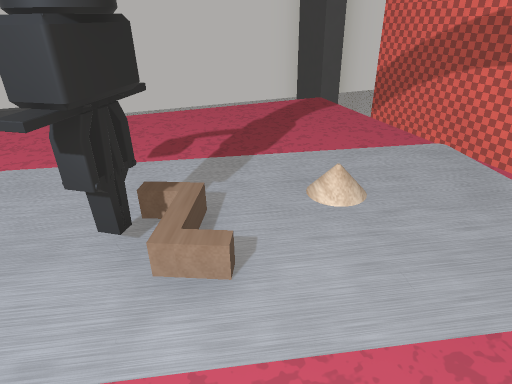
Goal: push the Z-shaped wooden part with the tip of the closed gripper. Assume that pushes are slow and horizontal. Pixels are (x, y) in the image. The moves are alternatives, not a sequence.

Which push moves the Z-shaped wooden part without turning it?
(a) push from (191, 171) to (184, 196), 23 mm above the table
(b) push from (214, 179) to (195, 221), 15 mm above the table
(a)

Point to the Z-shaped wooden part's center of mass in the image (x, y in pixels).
(181, 223)
